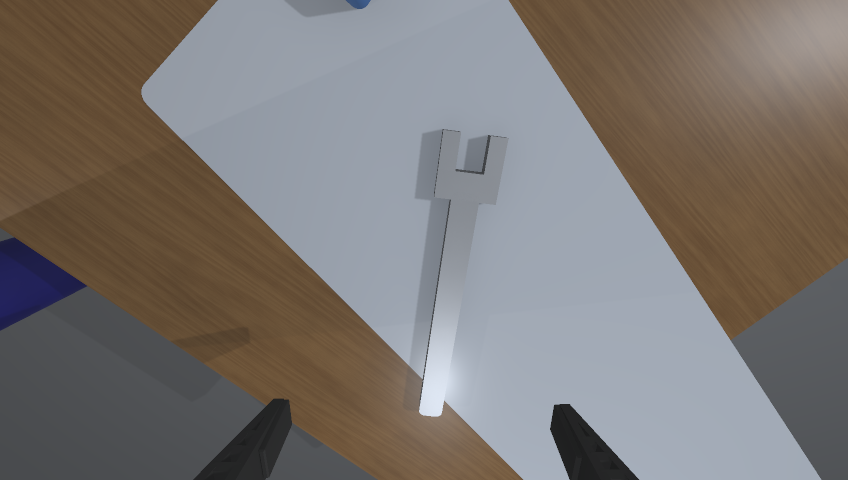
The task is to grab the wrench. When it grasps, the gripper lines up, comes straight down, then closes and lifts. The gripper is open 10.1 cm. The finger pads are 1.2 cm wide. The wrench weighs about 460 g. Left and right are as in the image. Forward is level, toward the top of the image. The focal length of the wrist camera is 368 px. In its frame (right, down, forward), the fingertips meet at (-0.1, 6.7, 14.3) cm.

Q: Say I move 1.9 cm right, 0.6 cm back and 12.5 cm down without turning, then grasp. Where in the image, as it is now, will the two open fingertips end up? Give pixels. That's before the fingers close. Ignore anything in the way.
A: (379, 283) and (520, 286)

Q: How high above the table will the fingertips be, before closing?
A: 2.2 cm

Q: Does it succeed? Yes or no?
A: No

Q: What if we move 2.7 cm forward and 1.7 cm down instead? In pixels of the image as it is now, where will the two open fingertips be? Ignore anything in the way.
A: (298, 327) and (545, 331)

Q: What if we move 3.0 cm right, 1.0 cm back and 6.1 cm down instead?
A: (384, 341) and (568, 345)

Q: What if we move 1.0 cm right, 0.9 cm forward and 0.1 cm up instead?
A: (314, 393) and (582, 398)

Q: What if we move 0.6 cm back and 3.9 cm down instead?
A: (320, 359) and (524, 363)
